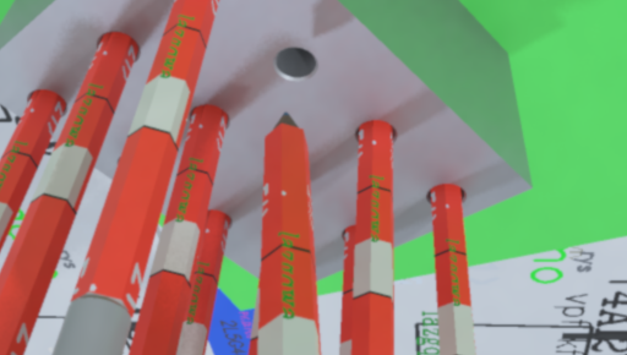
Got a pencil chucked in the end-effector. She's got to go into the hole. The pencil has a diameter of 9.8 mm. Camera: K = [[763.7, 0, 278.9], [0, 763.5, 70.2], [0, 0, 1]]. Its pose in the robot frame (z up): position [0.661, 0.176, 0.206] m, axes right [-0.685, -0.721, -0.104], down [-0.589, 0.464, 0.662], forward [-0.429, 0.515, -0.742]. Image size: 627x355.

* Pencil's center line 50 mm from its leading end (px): (288, 254)
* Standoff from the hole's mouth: 21.9 mm
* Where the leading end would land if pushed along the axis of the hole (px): (294, 52)
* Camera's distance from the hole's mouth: 19.6 cm
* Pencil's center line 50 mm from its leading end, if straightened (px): (259, 306)
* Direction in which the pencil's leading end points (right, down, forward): [0.00, -0.44, 0.90]
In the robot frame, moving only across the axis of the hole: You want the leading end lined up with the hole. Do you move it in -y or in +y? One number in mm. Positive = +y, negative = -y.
2.4
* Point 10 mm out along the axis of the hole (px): (292, 91)
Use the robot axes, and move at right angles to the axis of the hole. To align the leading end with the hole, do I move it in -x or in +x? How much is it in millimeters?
-x, 3.0 mm
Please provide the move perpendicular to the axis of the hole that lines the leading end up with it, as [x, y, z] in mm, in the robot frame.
[-3.0, 2.4, 0.0]
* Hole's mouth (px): (295, 64)
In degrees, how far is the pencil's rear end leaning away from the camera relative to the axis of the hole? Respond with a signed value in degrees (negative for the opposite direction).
-16
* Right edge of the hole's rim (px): (315, 67)
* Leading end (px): (286, 113)
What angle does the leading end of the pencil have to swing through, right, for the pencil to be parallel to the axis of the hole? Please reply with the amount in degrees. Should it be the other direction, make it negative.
4
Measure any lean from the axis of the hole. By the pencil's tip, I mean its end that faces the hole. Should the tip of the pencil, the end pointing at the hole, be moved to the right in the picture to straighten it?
Yes
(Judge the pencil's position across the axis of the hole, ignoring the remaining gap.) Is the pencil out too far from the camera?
No
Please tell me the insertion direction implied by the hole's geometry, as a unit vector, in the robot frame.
[0.00, 0.00, -1.00]
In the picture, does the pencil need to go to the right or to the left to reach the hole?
It needs to go to the right.
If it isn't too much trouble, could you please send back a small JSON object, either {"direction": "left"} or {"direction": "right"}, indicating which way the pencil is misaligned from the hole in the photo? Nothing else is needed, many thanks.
{"direction": "left"}
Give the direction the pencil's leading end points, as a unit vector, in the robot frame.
[-0.13, 0.26, -0.96]
